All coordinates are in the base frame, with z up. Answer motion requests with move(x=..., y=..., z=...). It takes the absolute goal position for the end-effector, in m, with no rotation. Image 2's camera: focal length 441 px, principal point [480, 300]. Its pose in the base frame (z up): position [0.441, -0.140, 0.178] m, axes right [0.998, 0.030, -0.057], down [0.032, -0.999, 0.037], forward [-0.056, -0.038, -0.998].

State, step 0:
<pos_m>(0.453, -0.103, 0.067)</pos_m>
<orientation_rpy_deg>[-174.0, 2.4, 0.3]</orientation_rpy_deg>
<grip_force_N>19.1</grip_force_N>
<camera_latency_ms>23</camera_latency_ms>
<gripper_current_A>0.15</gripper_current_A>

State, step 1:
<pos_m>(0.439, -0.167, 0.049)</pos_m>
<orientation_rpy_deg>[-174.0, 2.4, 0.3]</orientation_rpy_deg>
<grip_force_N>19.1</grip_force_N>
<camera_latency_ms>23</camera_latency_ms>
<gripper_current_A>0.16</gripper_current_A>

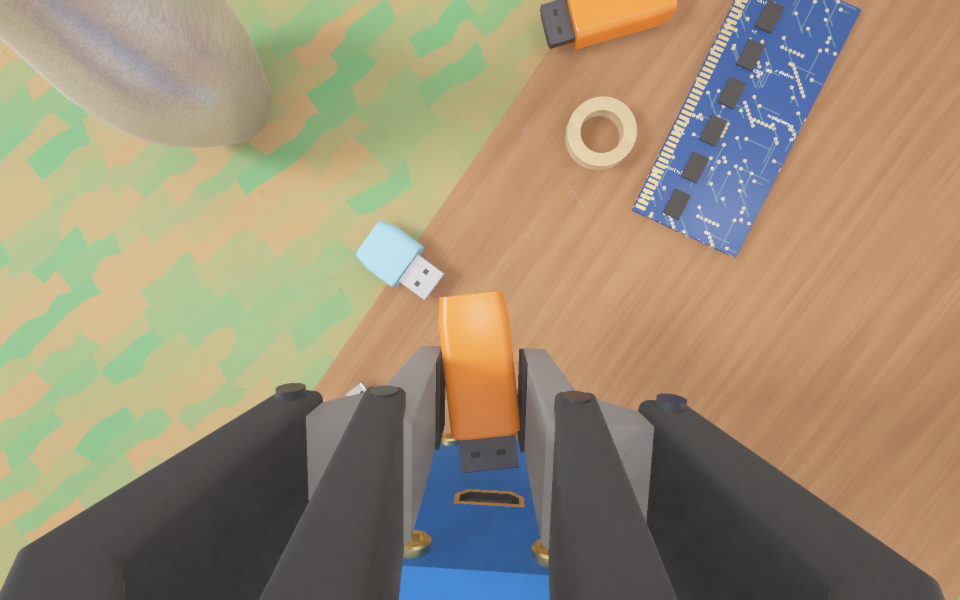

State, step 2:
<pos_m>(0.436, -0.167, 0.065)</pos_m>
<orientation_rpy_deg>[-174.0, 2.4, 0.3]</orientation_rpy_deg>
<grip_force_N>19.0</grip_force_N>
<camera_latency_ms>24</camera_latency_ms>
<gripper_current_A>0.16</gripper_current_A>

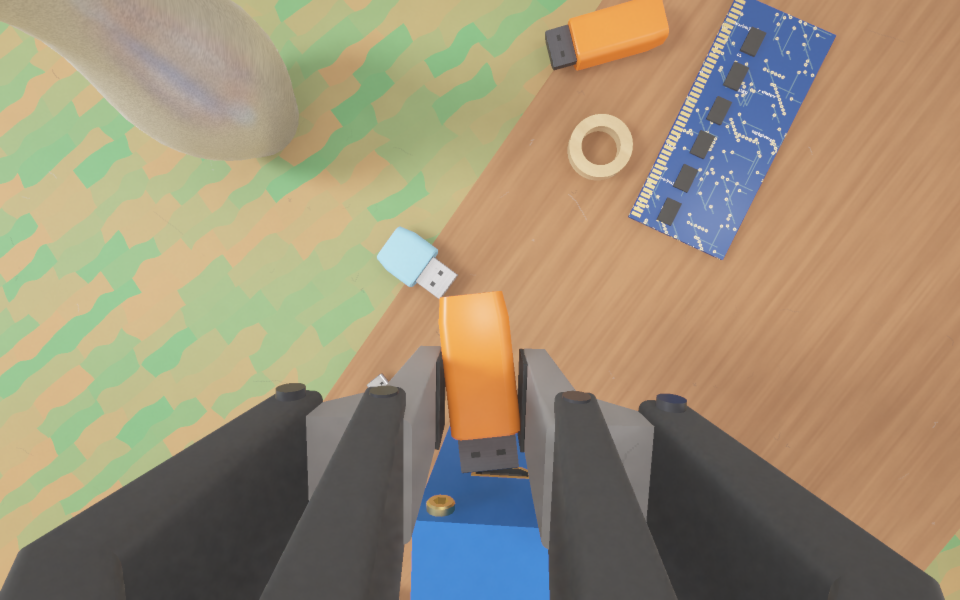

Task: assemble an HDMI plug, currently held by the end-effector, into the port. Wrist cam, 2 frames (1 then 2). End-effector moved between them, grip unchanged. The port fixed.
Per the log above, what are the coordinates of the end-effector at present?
(0.436, -0.167, 0.065)
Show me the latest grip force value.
19.0 N
